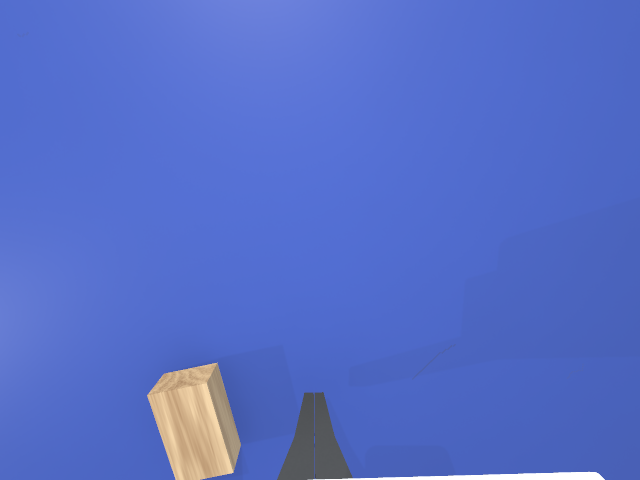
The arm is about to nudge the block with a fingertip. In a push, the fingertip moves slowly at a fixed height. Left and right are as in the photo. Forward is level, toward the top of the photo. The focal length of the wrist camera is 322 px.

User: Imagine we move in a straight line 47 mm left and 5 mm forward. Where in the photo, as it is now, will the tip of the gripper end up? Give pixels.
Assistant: (188, 391)

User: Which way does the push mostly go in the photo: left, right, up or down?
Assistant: left

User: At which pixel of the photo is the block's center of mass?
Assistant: (197, 421)

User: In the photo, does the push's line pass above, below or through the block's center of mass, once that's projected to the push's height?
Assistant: Above it

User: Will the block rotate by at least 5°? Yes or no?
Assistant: Yes

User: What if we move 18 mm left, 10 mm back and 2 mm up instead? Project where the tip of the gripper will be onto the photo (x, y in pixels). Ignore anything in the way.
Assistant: (266, 428)
